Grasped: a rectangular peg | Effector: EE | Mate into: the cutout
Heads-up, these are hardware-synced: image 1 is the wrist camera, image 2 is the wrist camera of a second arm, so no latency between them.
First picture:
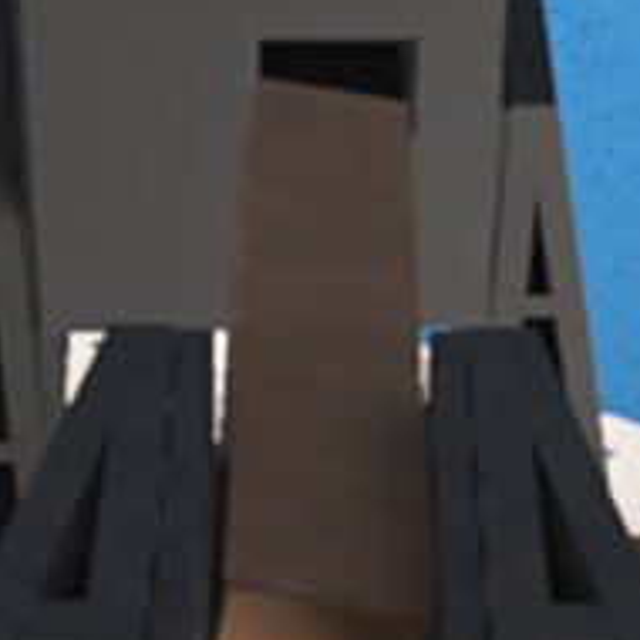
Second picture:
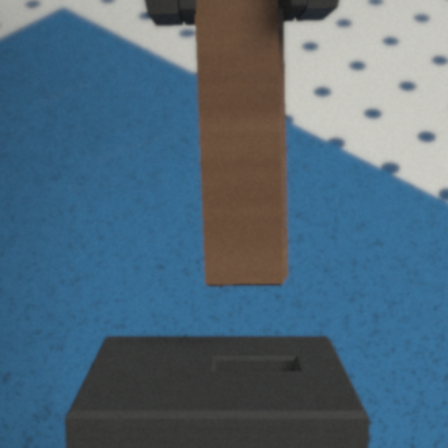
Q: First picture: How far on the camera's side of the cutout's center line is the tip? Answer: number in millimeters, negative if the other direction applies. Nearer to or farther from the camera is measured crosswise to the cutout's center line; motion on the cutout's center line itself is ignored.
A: 2.5

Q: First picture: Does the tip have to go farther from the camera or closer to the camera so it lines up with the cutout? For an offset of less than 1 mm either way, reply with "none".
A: farther

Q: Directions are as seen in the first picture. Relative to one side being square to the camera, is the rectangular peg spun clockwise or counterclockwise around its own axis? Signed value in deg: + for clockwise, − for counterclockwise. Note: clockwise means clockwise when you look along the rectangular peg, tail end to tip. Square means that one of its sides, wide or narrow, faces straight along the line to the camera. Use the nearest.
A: 10

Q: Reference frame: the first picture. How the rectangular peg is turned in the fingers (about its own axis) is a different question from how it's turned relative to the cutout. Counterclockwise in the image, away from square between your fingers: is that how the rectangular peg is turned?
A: No

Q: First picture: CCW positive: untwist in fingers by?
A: +10°

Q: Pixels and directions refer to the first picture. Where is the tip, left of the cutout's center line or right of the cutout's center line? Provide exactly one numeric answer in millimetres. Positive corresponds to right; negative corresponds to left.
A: -0.9

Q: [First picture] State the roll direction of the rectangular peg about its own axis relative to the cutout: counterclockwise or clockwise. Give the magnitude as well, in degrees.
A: 10° clockwise

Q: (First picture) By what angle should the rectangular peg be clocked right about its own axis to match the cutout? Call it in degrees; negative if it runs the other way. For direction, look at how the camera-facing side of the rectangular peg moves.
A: -10
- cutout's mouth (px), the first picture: (333, 87)
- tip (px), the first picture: (322, 131)
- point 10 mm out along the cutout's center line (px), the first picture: (338, 163)
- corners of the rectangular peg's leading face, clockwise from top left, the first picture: (255, 75), (408, 100), (388, 186), (238, 162)
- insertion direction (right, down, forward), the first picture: [-0.05, -0.51, 0.86]
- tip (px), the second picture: (247, 281)
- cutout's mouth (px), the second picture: (255, 363)
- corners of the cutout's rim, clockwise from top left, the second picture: (215, 356), (293, 356), (297, 370), (215, 370)
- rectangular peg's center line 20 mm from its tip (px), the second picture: (243, 122)
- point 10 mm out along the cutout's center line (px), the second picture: (256, 286)
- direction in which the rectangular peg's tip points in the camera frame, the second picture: [0.03, 0.97, 0.25]
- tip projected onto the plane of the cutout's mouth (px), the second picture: (246, 358)
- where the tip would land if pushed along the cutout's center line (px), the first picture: (318, 55)
